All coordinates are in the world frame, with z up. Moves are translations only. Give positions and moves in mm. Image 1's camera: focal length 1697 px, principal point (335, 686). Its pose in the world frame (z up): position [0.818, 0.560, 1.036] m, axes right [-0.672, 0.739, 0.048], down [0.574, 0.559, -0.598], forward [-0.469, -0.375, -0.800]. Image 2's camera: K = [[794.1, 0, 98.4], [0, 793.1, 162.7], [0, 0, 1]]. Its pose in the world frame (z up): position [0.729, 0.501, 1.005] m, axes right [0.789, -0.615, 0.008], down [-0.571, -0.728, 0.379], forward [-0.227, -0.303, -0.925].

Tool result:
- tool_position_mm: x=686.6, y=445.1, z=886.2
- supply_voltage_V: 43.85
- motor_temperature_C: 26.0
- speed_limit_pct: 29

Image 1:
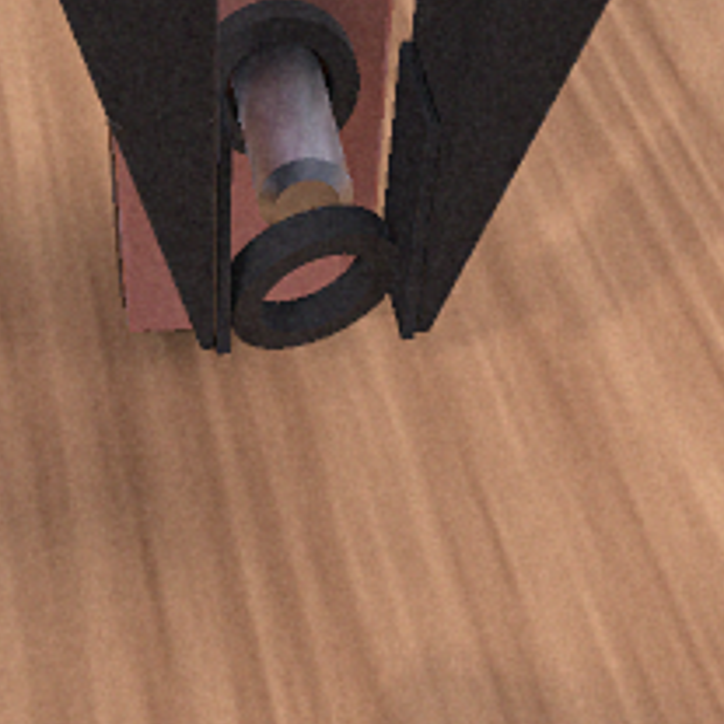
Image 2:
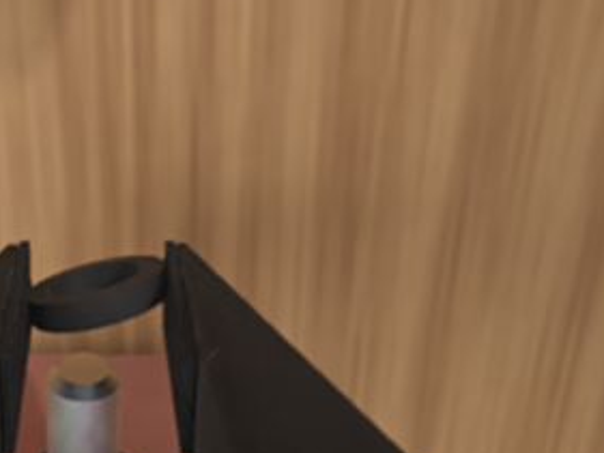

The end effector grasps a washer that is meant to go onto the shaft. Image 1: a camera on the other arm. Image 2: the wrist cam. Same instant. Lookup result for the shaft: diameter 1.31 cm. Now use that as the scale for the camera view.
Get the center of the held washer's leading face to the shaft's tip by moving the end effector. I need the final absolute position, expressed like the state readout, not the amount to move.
x=675.9, y=436.1, z=884.2
